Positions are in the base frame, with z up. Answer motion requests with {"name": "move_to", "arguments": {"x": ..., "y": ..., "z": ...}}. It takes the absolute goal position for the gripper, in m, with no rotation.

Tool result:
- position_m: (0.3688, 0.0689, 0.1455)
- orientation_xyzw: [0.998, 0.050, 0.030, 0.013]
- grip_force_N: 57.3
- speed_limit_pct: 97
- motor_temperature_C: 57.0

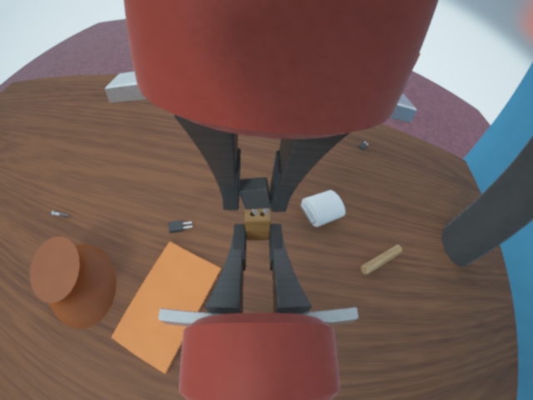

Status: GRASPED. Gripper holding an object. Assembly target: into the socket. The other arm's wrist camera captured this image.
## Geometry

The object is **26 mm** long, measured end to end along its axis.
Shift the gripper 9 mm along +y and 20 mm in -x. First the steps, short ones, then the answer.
Now at (0.3688, 0.0689, 0.1455)
Move by (-0.0200, 0.0090, 0.0000)
x: 0.3688 - 0.0200 = 0.3488
y: 0.0689 + 0.0090 = 0.0779
z: 0.1455 + 0.0000 = 0.1455
Final answer: {"name": "move_to", "arguments": {"x": 0.3488, "y": 0.0779, "z": 0.1455}}

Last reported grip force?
57.3 N
